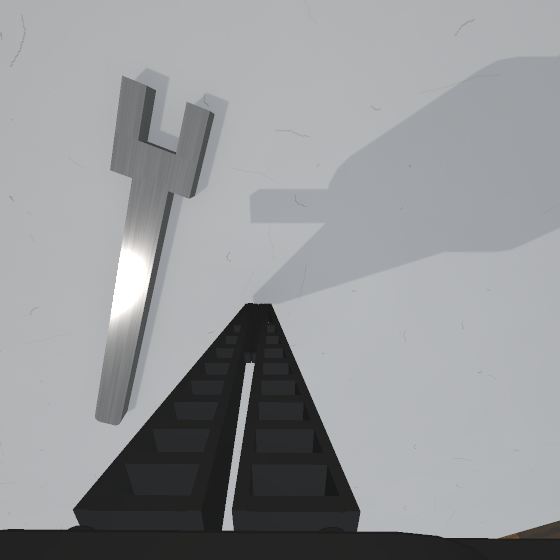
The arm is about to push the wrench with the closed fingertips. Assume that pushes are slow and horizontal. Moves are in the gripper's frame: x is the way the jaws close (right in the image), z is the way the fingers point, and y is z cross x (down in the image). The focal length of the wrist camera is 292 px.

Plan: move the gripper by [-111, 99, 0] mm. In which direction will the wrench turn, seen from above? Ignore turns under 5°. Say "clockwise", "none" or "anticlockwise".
none
